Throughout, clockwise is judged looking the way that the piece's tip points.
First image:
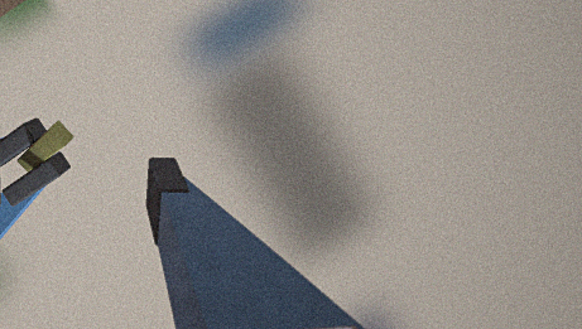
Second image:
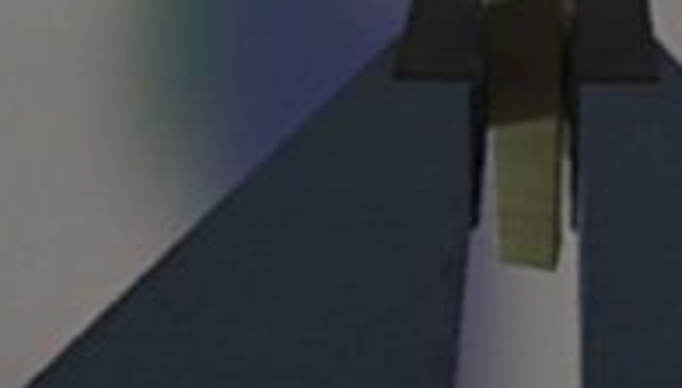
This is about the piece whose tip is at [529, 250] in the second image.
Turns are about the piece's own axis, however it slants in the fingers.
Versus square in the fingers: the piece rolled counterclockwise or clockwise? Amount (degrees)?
Clockwise, 10°
